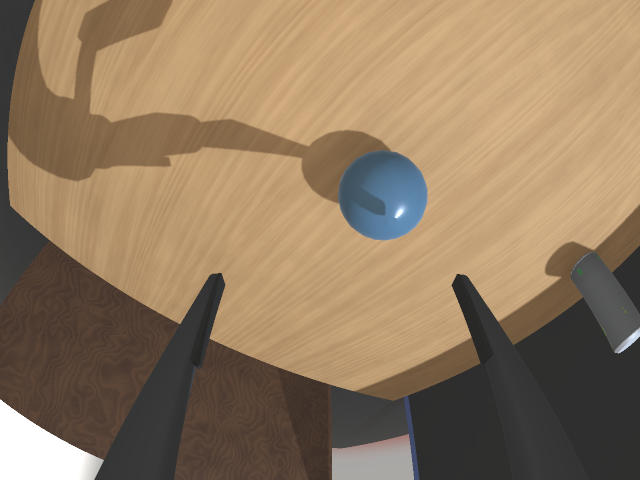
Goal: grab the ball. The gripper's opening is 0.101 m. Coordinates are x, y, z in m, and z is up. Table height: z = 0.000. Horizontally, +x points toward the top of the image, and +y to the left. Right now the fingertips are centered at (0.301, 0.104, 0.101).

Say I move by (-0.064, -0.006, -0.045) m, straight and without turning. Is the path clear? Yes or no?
Yes

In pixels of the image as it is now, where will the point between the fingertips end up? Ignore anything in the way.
(341, 295)

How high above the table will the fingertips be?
0.056 m
